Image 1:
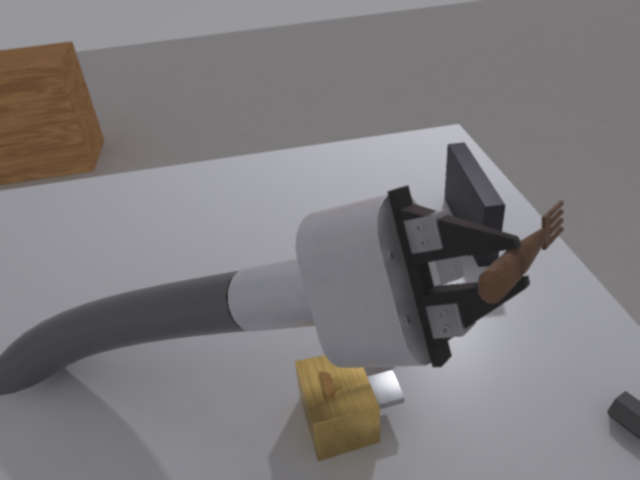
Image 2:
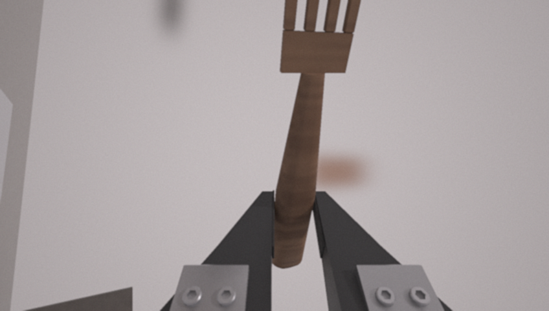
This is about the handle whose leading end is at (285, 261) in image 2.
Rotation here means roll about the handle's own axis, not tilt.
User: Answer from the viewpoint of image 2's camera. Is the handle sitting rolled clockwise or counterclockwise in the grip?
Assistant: Counterclockwise
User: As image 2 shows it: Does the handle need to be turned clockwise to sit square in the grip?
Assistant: Yes
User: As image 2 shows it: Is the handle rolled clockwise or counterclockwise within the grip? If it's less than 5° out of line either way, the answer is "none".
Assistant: Counterclockwise
